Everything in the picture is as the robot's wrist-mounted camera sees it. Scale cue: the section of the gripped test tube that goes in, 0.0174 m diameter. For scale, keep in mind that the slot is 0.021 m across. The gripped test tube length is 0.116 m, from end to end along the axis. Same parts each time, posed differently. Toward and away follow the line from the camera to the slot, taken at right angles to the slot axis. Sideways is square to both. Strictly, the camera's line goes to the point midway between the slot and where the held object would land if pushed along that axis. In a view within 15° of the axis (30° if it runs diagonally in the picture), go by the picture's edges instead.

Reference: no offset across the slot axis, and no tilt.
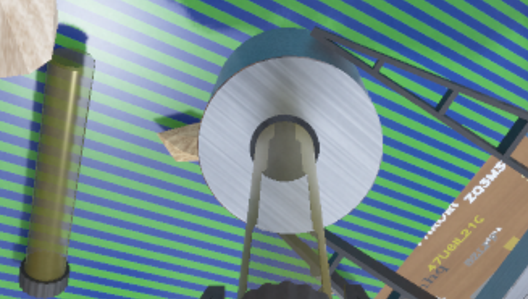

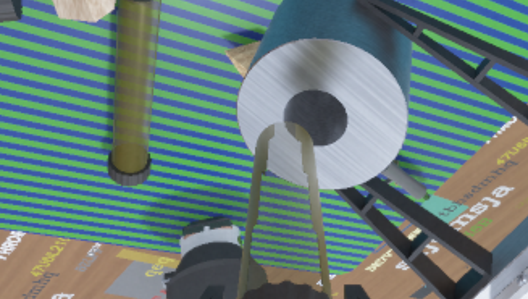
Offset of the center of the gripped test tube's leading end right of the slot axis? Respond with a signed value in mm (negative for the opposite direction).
-7
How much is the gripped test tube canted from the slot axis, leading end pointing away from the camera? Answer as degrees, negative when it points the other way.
17
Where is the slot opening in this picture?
[315, 118]

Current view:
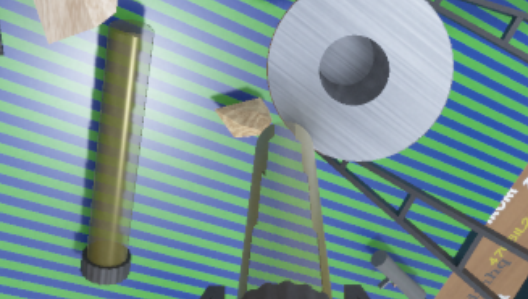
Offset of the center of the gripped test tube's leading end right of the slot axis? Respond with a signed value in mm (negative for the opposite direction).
-21
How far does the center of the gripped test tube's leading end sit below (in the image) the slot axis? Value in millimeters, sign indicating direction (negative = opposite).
23
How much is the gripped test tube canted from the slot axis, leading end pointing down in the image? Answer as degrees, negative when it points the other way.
-6
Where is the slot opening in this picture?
[354, 70]

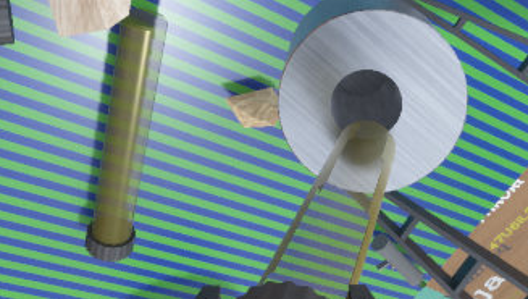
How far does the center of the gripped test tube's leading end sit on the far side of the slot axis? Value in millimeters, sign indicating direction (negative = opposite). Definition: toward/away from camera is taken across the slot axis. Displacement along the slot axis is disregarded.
13
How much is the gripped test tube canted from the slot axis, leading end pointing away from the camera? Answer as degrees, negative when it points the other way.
2
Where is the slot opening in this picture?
[366, 104]

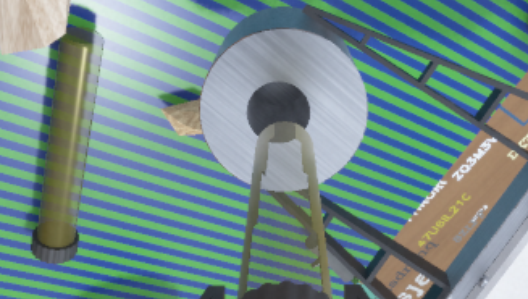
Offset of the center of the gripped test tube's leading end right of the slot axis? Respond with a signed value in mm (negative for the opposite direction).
2
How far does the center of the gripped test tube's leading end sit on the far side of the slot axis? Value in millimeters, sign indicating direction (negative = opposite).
4
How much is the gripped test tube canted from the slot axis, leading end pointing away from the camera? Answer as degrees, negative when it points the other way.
0
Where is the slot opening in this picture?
[278, 112]

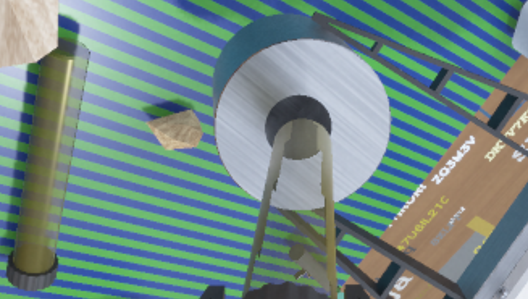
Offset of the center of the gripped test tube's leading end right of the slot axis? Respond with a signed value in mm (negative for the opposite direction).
-1
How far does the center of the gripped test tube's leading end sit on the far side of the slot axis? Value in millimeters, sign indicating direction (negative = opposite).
2
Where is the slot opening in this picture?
[298, 127]
